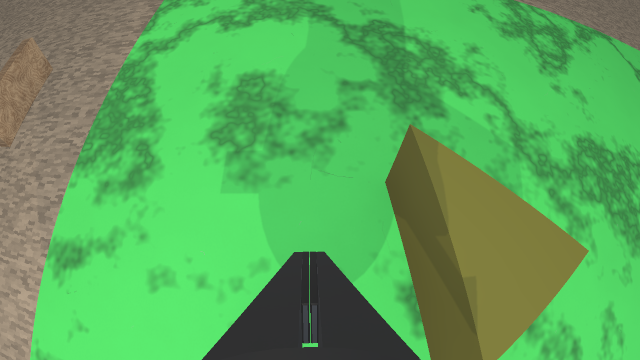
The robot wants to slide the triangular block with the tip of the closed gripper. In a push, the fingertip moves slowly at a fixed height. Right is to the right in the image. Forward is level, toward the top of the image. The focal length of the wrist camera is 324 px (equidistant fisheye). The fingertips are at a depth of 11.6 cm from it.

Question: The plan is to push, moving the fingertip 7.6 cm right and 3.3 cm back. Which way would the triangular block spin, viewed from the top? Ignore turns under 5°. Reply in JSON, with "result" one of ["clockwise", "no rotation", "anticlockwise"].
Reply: {"result": "anticlockwise"}

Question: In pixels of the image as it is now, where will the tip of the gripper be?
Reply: (502, 340)

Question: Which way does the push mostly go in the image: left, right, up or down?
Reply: right

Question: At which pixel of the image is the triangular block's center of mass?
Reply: (475, 260)
